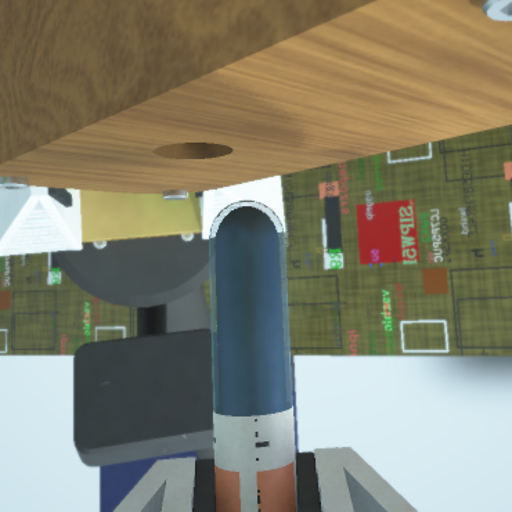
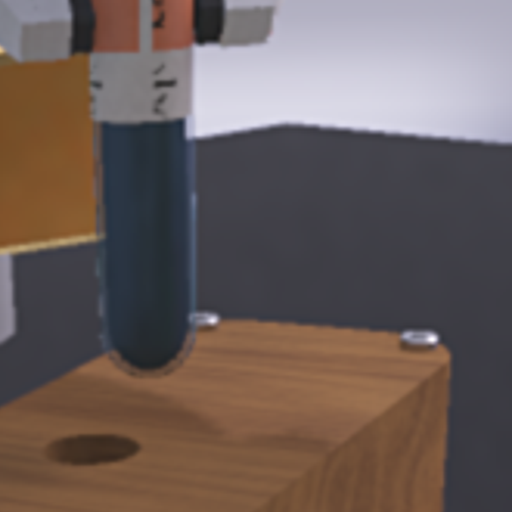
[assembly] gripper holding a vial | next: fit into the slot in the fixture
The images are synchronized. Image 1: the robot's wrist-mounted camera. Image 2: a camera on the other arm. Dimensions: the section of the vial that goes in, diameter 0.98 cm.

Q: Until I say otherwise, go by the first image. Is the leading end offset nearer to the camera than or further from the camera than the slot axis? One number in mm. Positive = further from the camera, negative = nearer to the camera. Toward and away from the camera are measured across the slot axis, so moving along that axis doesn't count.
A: -0.8

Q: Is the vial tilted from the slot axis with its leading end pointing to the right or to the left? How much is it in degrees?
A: 0 degrees
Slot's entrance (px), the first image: (193, 151)
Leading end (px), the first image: (245, 201)
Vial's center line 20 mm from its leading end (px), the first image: (251, 358)
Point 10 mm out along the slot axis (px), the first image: (195, 226)
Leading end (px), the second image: (149, 376)
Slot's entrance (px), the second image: (91, 449)
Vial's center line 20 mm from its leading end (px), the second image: (144, 177)
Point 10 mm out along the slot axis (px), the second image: (87, 355)
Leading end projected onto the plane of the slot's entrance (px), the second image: (151, 441)
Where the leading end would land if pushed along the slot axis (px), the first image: (243, 148)

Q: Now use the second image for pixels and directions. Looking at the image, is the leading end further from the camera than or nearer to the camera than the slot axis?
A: Further
